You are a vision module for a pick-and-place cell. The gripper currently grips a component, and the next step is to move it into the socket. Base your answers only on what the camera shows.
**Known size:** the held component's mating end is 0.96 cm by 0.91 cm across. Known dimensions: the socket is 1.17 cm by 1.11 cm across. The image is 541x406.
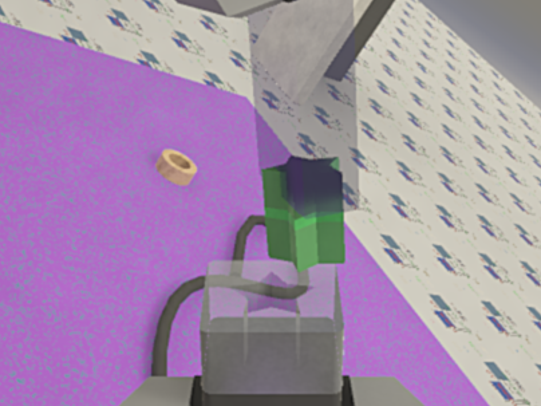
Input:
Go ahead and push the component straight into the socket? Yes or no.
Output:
No. Swing the component's back end 3.9 degrees right and 4.3 degrees toward the camera, pivoting on its tip. Twist it 17.9 degrees clockwise, as seen from its back end. Move the component 0.47 cm left and 0.70 cm away from the camera. Then guide it straight in.
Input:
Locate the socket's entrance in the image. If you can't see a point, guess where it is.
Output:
[271, 294]
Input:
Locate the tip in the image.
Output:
[310, 256]
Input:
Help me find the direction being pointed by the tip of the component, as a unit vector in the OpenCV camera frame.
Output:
[0.07, 0.92, 0.39]
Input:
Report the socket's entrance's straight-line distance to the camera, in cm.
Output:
11.9 cm
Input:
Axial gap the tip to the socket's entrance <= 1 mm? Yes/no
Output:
no
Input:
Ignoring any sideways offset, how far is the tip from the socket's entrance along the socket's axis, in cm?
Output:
0.95 cm
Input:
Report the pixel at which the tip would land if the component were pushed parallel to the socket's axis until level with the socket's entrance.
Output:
[308, 323]
